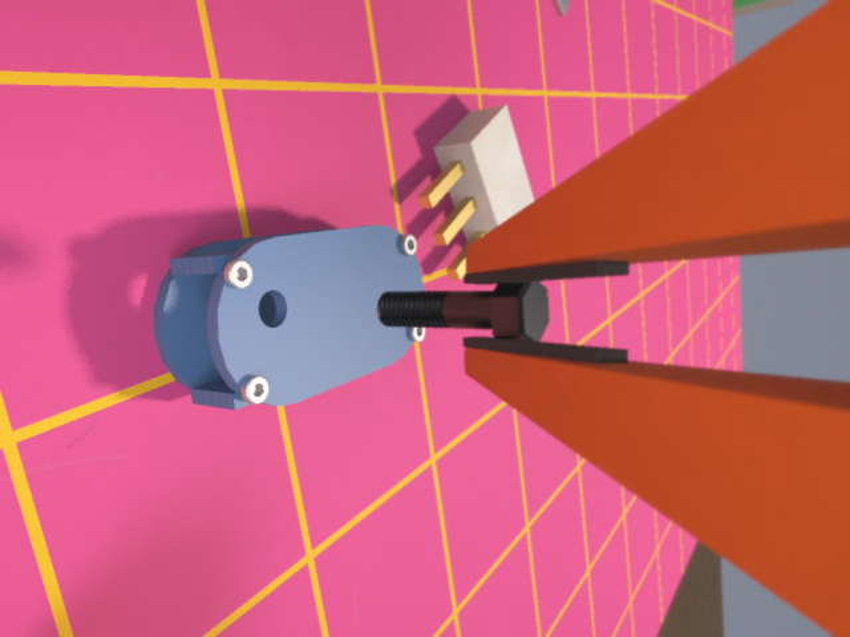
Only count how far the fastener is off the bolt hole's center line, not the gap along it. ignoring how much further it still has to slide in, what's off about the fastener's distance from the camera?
it's too far

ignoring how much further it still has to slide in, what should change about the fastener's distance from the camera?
make it closer

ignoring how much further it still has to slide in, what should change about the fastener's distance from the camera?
make it closer
